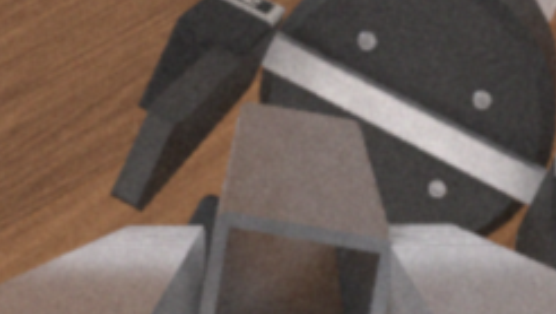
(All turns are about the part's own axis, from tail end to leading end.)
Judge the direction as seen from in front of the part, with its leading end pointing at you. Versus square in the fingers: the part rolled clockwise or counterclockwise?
Counterclockwise
